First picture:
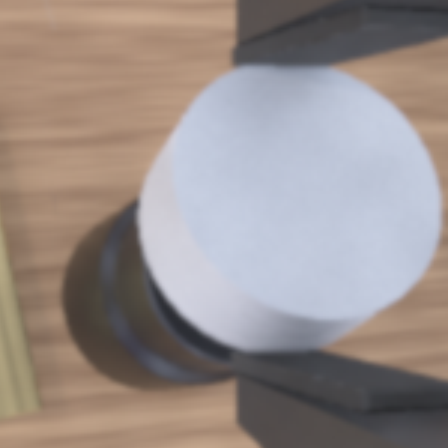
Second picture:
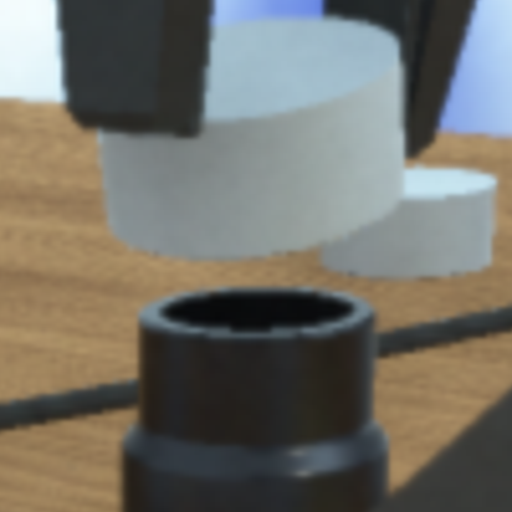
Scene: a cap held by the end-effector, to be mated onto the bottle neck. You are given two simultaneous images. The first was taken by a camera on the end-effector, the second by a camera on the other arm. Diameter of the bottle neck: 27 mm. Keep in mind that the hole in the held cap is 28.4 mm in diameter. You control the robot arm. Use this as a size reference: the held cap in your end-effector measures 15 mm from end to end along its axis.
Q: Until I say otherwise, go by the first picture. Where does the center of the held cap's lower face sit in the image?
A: (262, 231)
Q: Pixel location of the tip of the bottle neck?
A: (237, 267)
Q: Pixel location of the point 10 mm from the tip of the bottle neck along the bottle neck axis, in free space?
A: (267, 256)
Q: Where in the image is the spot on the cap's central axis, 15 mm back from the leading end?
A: (308, 184)
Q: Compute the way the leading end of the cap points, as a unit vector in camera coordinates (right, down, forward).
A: [-0.18, 0.38, 0.91]
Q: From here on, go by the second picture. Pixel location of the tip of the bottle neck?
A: (257, 309)
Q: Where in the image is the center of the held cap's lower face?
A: (254, 203)
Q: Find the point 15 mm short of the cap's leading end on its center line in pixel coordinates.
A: (244, 68)
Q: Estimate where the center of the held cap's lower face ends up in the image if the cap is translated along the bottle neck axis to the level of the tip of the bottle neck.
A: (252, 316)
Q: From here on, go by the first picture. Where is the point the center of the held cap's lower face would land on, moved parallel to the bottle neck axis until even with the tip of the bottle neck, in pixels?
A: (225, 246)
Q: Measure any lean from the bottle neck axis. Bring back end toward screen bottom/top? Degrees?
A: Toward screen bottom, 12°
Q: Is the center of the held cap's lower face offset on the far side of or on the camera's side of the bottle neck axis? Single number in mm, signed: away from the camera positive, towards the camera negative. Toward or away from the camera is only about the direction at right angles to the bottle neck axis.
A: -0.5
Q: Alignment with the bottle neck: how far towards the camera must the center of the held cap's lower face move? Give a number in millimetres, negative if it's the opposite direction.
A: -0.5
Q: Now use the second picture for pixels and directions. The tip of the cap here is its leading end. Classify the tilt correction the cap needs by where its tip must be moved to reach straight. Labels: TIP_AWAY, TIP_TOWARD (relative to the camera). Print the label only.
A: TIP_TOWARD
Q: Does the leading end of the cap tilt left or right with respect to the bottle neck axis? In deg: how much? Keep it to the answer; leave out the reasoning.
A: Right, 5°
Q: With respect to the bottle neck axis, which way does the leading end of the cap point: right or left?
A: Right
